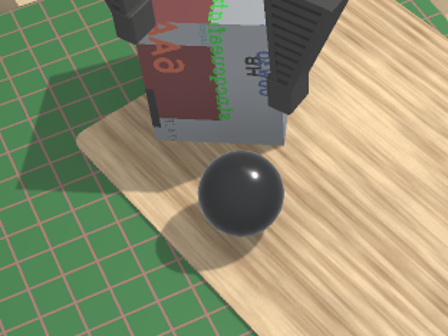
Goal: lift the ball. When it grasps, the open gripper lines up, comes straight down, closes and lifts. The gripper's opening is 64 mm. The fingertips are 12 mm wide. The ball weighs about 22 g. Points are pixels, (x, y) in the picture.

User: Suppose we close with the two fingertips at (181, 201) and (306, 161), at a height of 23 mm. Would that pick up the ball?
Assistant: Yes.
